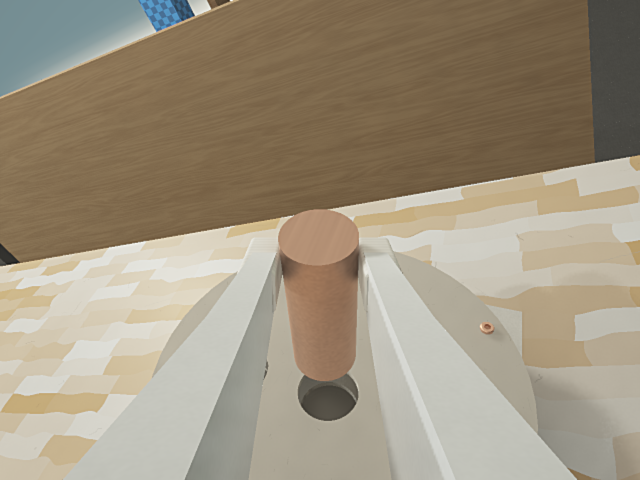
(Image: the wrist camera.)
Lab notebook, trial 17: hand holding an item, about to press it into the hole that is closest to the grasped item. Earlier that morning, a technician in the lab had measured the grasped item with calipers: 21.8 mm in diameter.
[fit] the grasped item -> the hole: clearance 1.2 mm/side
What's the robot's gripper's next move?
It's lined up and straight, so guide it straight in.
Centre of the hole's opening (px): (328, 391)
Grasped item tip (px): (324, 352)
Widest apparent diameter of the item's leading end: 62 px
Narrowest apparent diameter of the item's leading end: 53 px
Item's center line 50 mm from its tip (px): (319, 253)
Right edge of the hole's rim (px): (358, 389)
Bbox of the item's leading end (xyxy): [294, 327, 355, 380]
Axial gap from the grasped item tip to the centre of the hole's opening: 28 mm
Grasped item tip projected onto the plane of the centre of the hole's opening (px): (327, 391)
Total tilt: 0.2°
